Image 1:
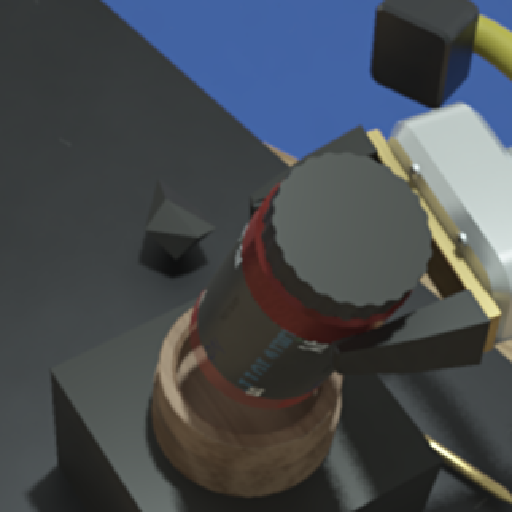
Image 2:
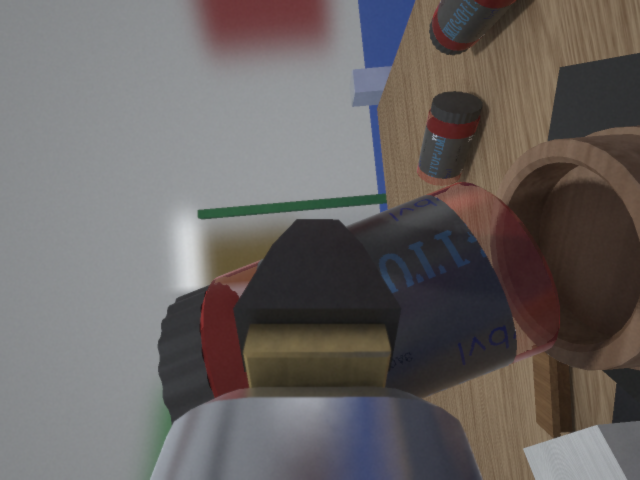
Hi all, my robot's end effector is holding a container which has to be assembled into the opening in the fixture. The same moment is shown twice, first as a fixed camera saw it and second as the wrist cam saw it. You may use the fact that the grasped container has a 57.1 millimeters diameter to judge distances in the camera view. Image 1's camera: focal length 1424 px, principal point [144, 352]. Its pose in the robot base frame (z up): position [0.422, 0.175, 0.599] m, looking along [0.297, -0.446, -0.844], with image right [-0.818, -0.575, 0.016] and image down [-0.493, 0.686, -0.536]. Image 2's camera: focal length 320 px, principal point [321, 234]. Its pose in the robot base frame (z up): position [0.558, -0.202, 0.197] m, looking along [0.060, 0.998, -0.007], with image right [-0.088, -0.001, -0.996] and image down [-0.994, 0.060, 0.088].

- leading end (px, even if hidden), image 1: [260, 339]
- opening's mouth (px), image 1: [250, 367]
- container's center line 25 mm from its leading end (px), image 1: [280, 315]
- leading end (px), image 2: [493, 262]
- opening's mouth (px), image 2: [547, 252]
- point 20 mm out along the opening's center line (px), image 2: [488, 257]
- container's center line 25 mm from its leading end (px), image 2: [422, 290]
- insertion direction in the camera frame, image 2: [1.00, -0.09, 0.01]
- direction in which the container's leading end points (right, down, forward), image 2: [0.93, -0.37, -0.01]
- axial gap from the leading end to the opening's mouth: 19 mm
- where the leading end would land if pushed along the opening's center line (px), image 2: [552, 256]
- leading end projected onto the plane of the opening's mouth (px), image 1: [256, 366]

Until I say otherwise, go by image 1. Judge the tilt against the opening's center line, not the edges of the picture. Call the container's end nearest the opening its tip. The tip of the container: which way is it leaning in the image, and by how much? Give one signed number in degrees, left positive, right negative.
14°

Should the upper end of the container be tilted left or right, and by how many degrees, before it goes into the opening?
Left, 14 degrees

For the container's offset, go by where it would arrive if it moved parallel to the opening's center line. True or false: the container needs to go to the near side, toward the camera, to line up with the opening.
True

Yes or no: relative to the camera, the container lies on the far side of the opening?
Yes

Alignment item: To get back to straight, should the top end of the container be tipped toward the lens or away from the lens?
The top end should be tipped 9° away from the lens.

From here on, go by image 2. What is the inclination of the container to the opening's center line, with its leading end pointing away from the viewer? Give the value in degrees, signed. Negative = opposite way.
-3

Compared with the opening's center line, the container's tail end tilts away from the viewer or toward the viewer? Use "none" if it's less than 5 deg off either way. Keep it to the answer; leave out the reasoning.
none
